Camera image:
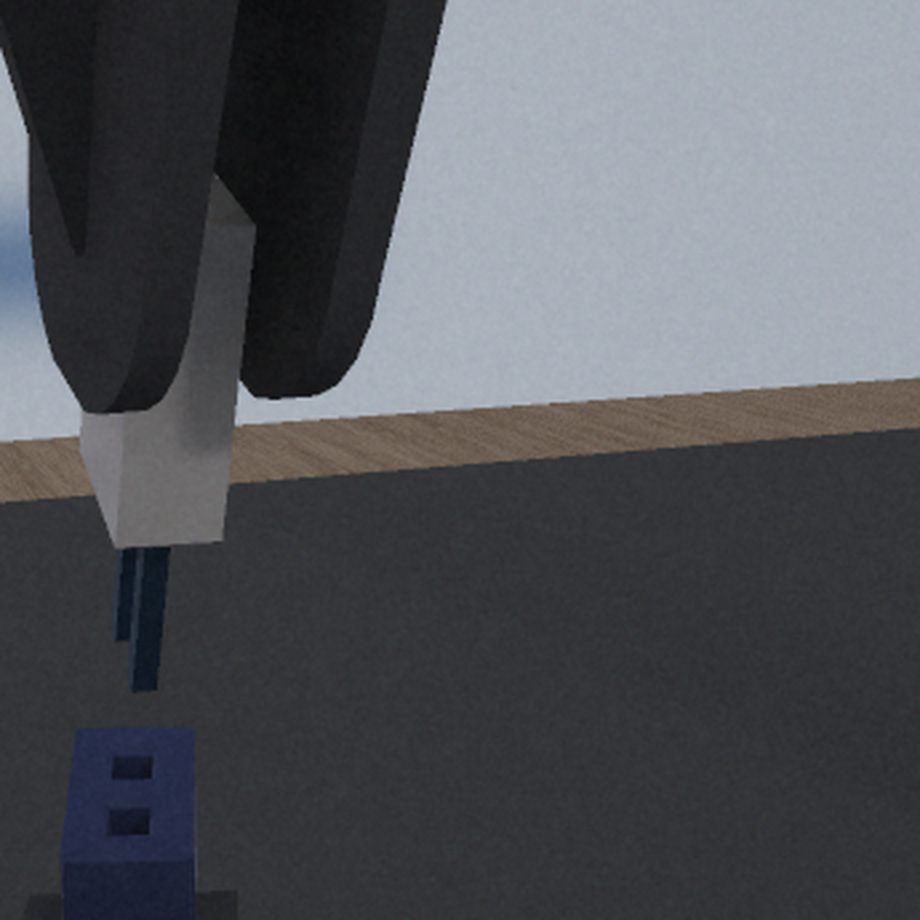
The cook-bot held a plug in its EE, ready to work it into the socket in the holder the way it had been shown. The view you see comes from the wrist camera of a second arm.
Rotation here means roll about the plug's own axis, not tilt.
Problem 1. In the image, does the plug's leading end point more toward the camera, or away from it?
away

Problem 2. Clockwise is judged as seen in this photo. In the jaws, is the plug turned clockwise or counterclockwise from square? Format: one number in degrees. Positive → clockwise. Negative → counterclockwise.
5
